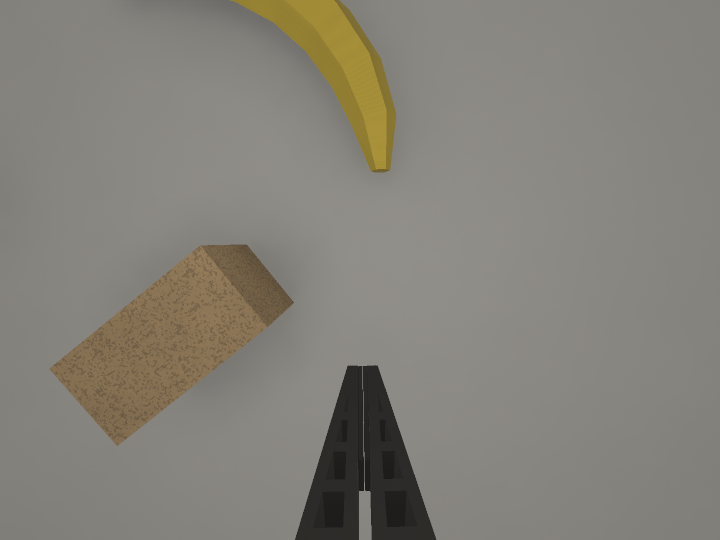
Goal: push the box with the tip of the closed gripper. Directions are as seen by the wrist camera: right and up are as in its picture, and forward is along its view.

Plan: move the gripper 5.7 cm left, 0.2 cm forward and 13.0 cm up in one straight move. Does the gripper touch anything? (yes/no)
no

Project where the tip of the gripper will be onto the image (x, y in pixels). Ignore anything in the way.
(227, 70)
